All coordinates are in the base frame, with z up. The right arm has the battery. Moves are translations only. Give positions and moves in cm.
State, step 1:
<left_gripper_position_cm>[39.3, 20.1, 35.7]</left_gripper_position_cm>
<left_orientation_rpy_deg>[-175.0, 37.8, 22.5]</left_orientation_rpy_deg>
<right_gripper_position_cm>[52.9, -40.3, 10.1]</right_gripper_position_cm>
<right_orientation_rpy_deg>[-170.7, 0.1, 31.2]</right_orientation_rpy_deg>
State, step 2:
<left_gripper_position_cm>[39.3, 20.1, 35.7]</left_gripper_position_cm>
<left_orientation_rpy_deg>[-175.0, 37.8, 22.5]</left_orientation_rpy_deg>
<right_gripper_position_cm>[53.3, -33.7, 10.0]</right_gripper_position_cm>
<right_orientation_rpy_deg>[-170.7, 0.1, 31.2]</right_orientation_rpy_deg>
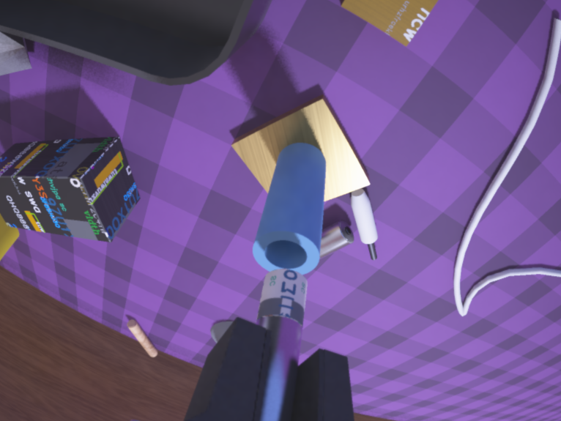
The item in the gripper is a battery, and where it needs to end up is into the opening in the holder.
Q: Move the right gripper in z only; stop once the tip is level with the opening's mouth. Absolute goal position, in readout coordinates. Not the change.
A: [53.3, -33.7, 9.1]
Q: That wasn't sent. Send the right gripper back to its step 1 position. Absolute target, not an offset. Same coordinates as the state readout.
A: [52.9, -40.3, 10.1]
